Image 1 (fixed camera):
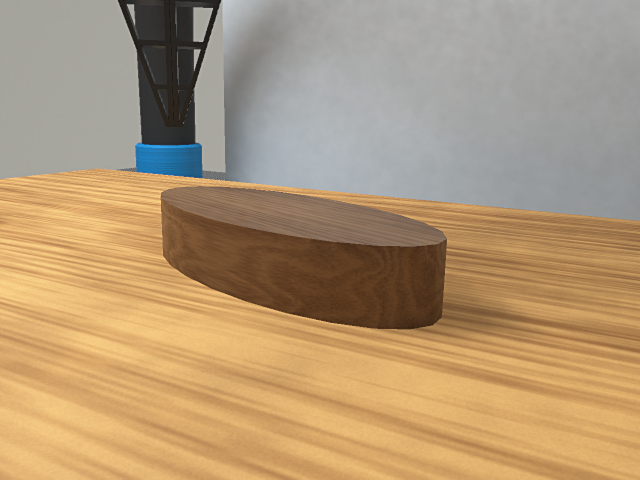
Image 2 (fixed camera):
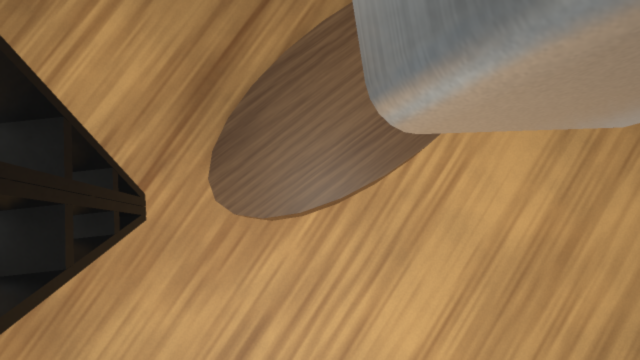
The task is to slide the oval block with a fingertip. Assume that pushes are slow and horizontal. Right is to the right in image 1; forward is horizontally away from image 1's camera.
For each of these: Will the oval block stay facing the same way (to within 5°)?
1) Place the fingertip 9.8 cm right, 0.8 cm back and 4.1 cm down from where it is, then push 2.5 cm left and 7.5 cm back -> Yes.
